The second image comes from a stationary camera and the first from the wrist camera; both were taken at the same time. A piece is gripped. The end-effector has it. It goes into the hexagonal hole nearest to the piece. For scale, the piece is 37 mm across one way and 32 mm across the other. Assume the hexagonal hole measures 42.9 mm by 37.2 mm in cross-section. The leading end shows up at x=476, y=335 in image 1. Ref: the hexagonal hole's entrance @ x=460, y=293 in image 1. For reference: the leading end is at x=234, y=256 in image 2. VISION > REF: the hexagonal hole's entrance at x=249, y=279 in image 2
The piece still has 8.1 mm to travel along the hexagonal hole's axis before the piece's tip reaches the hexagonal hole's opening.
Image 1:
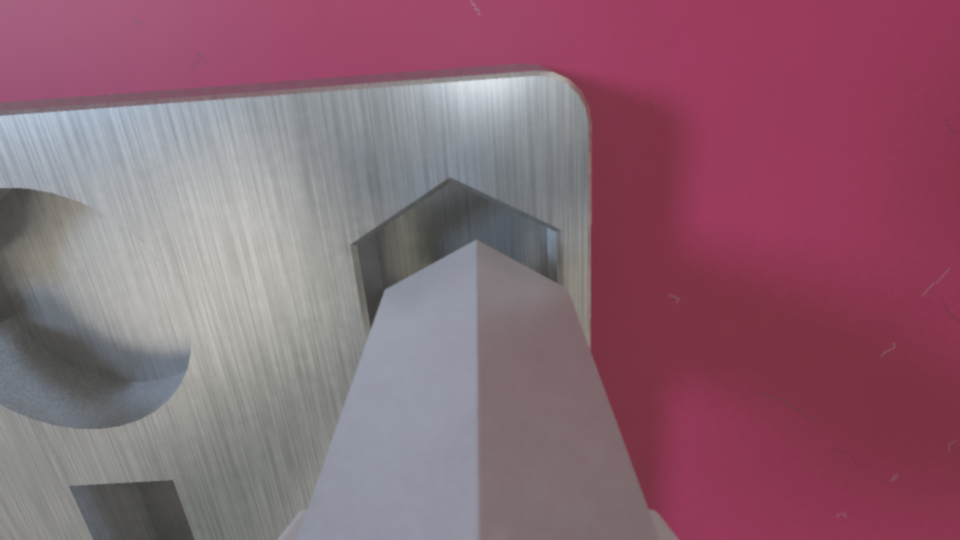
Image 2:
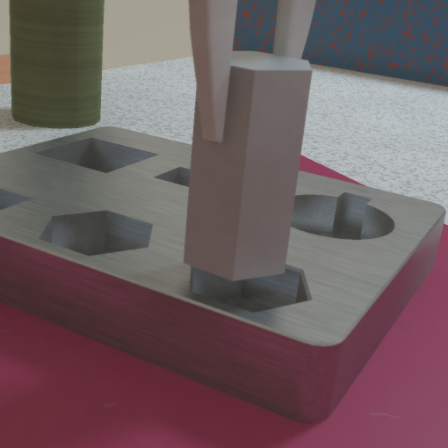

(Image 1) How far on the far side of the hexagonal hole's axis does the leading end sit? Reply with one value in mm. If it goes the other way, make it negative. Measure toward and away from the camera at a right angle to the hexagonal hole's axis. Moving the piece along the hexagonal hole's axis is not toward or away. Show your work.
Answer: Image 1: leading end at x=476, y=335, hexagonal hole at x=460, y=293
Image 2: leading end at x=234, y=256, hexagonal hole at x=249, y=279
Let g be the gap along the axis, d the offset away from image 1's camera, and s the offset to the right in image 1
s ≈ 3.3 mm
In image 1 it looks 7.5 mm out along the axis: 0.42 g + 0.9 d - 0.03 s = 7.5
In image 2 it looks 7.1 mm out along the axis: 0.9 g + 0.22 d - 0.37 s = 7.1
Solving: g = 8.1 mm, d = 4.7 mm
=> +4.7

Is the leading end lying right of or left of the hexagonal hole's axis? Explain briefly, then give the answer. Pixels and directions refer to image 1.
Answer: Leading end at x=476, y=335, hexagonal hole at x=460, y=293
Gap along the axis ≈ 8.1 mm
Pushed straight in, it lands at x=476, y=315
Its miss has a component of 16.9 px right
Scale that way ≈ 5.19 px/mm
Offset = 16.9 / 5.19 = 3.3 mm
=> right

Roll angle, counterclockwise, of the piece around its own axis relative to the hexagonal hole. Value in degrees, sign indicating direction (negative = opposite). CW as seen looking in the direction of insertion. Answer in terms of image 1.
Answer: -4

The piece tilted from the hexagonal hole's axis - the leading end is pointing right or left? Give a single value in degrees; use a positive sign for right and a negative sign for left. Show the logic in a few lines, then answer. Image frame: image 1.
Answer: Leading end at x=476, y=335
30 mm back along its center line: x=477, y=447
If it were straight, that would be at x=475, y=447
The difference has a component of 1.9 px right
At about 7.57 px/mm, that's 1.9 / 7.57 = 0.3 mm
Its rear end leans asin(0.3 / 30) = 1° that way, so its leading end points left
=> -1
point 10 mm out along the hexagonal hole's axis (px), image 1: x=459, y=317
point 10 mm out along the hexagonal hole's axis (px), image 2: x=252, y=252
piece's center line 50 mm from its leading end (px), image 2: x=250, y=104
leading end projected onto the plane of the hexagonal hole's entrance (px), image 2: x=232, y=278
